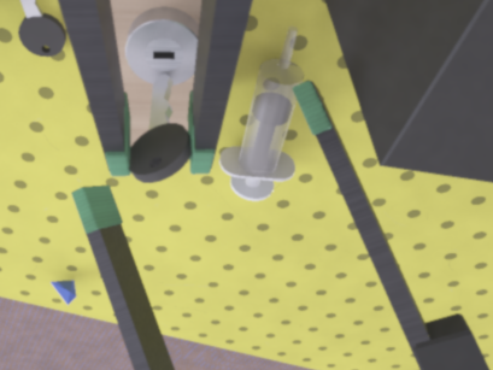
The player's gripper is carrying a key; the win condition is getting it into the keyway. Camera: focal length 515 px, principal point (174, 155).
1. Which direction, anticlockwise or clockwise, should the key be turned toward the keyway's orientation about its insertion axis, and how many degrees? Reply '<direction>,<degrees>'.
clockwise,27
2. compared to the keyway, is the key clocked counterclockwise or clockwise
counterclockwise
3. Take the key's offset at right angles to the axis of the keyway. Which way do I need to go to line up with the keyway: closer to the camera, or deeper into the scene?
Closer to the camera.
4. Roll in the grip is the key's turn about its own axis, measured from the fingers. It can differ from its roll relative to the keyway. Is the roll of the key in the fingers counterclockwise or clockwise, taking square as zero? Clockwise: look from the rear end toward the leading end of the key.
counterclockwise
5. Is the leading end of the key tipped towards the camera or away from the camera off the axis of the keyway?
away
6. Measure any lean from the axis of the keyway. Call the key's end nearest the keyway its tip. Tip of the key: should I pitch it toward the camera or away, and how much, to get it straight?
Toward, 2°
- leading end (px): (164, 77)
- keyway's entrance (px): (163, 55)
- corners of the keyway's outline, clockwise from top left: (152, 50), (174, 51), (174, 59), (153, 58)
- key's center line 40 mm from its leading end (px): (159, 156)
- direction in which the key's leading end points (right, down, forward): [0.02, -0.68, 0.73]
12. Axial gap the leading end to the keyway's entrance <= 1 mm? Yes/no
yes
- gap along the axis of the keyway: 0.2 mm
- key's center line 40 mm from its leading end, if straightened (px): (155, 158)
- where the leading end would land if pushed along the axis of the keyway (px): (164, 77)
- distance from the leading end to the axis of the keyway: 9.1 mm
